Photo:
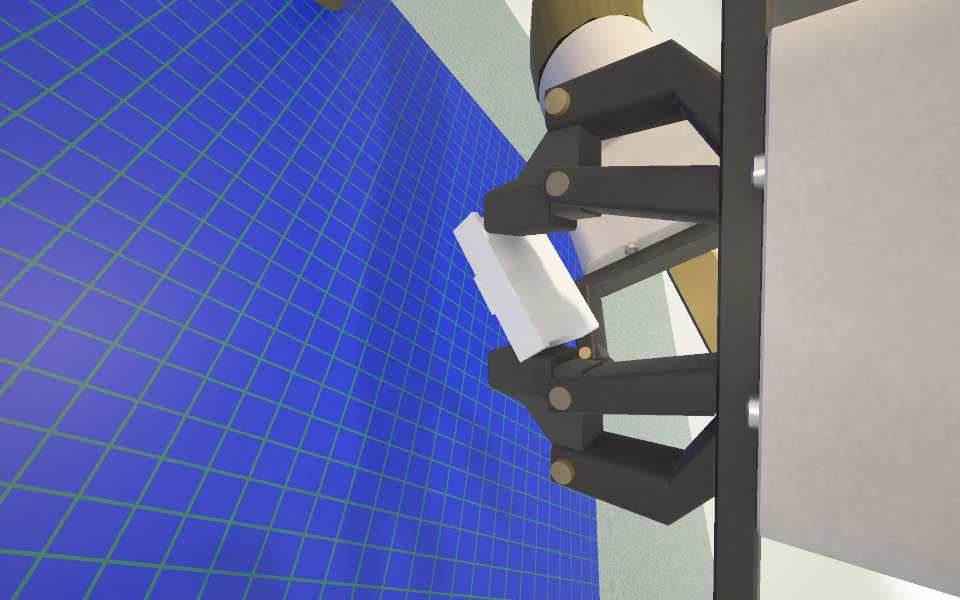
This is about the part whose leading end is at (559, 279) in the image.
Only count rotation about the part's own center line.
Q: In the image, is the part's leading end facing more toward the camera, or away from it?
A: away
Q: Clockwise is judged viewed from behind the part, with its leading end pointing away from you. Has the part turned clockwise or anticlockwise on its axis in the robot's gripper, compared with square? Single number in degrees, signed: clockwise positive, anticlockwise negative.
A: -32
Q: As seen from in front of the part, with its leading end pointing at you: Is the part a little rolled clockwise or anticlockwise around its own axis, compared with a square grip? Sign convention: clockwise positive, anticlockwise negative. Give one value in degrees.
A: 32
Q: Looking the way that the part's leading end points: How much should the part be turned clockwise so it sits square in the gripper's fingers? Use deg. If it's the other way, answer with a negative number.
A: 32
